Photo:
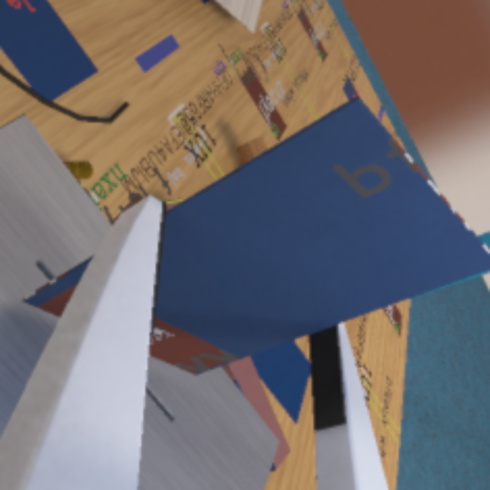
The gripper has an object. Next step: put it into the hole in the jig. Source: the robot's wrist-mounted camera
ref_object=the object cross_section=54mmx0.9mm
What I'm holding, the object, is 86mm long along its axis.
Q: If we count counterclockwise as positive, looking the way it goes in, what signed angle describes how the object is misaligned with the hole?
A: 27°
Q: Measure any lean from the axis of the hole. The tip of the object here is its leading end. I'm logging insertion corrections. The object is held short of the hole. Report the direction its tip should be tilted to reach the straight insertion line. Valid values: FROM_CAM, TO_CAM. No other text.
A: TO_CAM
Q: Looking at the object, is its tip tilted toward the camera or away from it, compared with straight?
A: away
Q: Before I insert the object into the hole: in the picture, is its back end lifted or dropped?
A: Lifted
